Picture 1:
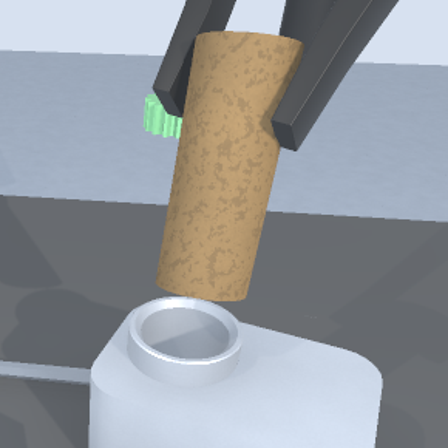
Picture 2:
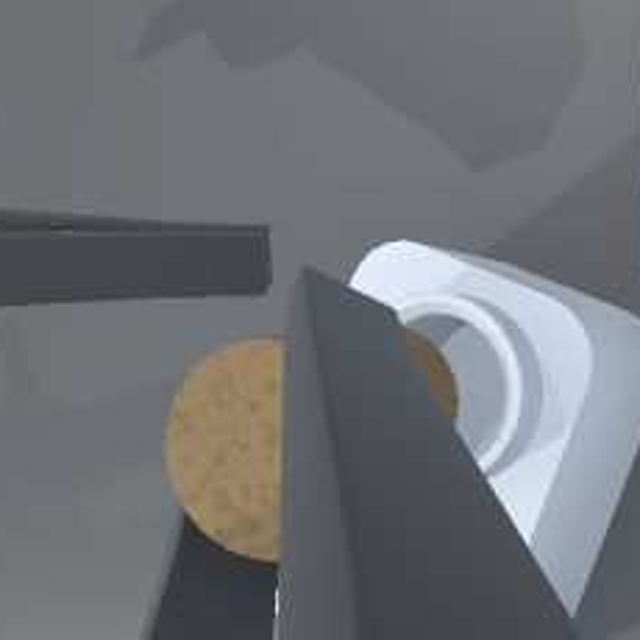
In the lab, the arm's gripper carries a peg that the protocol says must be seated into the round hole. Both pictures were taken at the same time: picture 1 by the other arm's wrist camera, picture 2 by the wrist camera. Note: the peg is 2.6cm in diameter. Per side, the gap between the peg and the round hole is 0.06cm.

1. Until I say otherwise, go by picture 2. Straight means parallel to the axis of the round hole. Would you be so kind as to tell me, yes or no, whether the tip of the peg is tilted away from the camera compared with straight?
Yes

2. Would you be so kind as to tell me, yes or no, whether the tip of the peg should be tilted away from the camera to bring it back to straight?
No

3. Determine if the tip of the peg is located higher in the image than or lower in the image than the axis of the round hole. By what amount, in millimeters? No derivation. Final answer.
Lower, 2.1 mm

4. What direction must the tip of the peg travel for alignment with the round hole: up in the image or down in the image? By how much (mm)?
Up, 2.1 mm

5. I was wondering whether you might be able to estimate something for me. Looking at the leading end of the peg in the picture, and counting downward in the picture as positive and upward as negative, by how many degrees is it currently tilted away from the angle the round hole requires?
-5°

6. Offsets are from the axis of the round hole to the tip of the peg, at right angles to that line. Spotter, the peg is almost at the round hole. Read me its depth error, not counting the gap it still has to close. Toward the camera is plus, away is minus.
-1.3 mm

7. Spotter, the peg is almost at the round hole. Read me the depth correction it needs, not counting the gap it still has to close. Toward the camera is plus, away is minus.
+1.3 mm
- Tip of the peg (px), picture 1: (200, 288)
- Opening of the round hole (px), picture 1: (185, 327)
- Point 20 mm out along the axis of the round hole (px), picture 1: (195, 269)
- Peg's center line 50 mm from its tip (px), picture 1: (238, 96)
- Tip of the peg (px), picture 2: (382, 398)
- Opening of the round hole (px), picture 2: (430, 387)
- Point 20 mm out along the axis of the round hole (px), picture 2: (372, 386)
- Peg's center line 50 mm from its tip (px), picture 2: (295, 435)
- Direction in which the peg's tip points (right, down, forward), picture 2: [0.34, 0.08, 0.94]
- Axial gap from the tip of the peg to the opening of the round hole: 14.7 mm
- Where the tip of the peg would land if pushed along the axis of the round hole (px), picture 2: (425, 399)
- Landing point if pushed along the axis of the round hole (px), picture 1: (193, 329)
